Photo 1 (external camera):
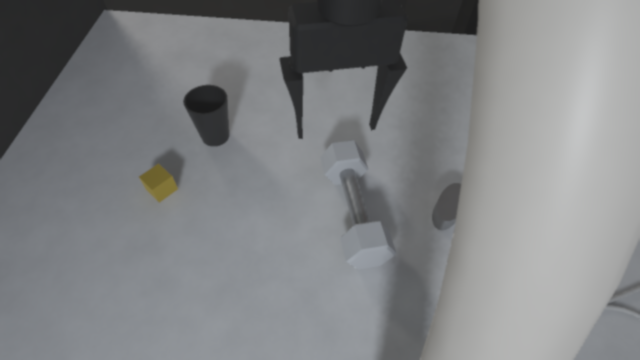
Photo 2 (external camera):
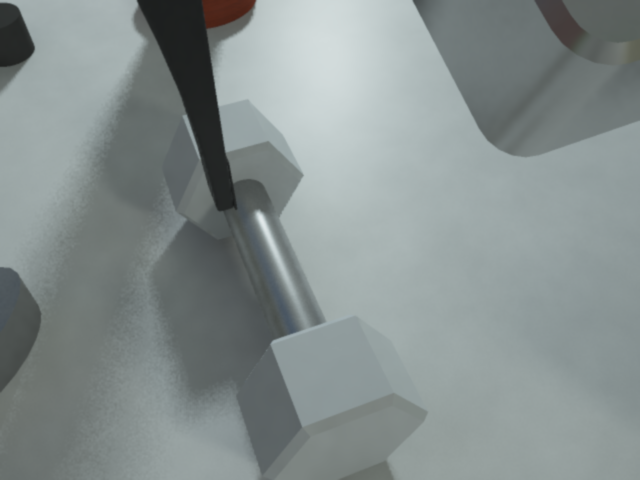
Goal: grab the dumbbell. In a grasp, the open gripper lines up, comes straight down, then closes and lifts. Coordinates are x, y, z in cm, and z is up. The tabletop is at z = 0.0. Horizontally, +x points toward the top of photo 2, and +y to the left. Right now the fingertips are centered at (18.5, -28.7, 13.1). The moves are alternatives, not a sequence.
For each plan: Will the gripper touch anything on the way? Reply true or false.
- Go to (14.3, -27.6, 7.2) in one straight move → false
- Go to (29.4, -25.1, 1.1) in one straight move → true
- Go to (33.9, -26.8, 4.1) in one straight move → true
